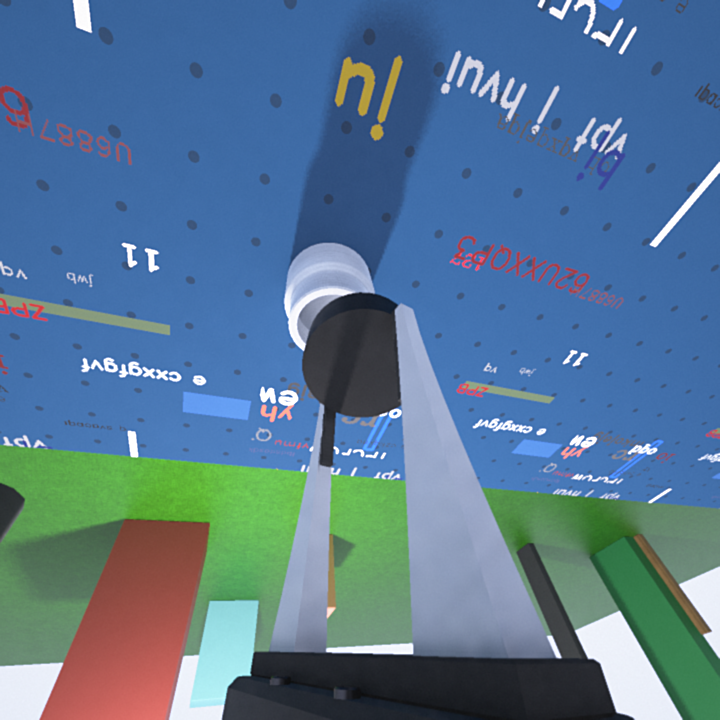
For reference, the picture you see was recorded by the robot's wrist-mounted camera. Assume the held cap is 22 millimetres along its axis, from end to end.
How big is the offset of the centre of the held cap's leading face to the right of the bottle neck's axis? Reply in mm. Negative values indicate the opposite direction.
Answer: 12.5

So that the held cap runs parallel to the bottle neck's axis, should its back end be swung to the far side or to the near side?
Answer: far side

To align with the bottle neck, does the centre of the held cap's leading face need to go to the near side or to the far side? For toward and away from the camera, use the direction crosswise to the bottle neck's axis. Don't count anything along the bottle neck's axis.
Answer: far side

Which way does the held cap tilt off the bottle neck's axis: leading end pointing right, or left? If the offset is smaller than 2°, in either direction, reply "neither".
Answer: right
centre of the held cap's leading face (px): x=361, y=344
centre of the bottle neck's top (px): x=332, y=326
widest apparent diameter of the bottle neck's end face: 83 px
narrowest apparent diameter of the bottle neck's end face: 69 px
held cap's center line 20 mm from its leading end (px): x=363, y=365
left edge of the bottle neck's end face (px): x=291, y=331
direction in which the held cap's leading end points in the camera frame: [-0.03, -0.45, 0.89]
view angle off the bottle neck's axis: 33.6°
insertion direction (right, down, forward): [-0.11, -0.63, 0.77]
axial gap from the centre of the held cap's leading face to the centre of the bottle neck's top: 21.2 mm
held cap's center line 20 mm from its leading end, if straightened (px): x=367, y=373
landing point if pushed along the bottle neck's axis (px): x=357, y=318
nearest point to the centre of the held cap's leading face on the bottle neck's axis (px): x=334, y=352
